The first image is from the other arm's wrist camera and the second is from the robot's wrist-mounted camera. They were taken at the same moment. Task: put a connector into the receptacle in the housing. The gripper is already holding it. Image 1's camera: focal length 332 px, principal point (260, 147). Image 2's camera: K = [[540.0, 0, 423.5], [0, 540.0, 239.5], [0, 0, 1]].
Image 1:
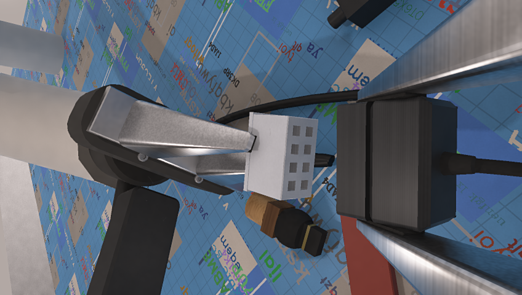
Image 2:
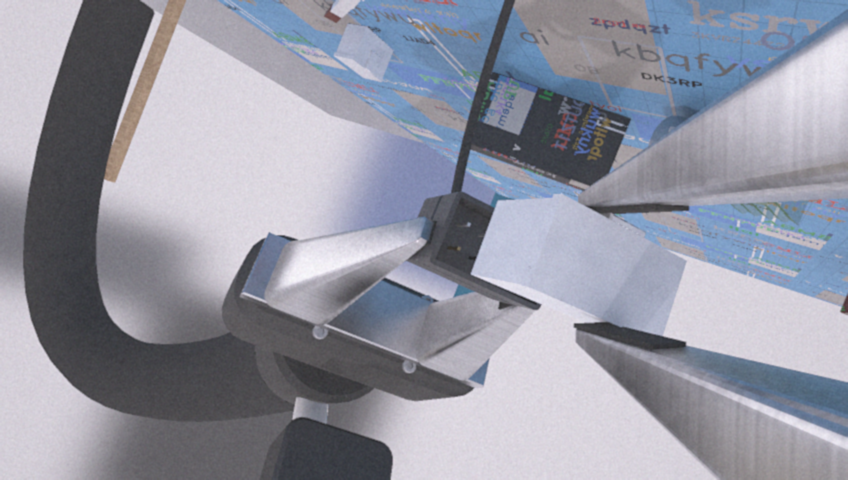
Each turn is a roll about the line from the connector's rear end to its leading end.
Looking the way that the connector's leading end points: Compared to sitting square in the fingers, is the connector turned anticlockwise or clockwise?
clockwise
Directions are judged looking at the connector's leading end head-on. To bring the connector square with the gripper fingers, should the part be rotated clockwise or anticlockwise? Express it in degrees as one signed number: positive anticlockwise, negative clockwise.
-21
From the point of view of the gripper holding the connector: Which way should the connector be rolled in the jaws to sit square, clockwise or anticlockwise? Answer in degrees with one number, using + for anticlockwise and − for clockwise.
+21
